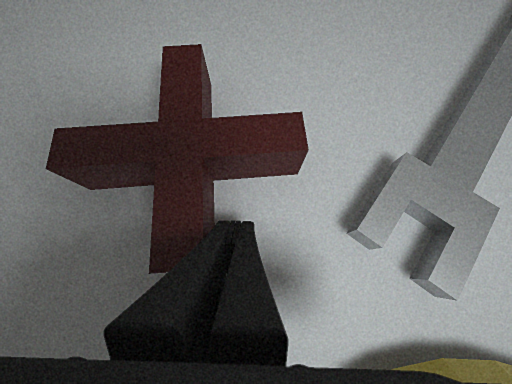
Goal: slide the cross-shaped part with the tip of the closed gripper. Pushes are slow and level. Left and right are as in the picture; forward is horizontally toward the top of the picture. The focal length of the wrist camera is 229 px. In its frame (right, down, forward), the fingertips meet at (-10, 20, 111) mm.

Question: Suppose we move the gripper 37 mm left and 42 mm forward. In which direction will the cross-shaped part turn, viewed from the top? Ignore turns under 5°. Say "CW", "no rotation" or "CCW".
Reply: CW

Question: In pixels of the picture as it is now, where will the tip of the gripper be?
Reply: (169, 156)

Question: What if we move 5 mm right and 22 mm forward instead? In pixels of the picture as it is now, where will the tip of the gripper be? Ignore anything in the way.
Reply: (247, 191)

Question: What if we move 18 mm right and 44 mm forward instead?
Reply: (271, 152)
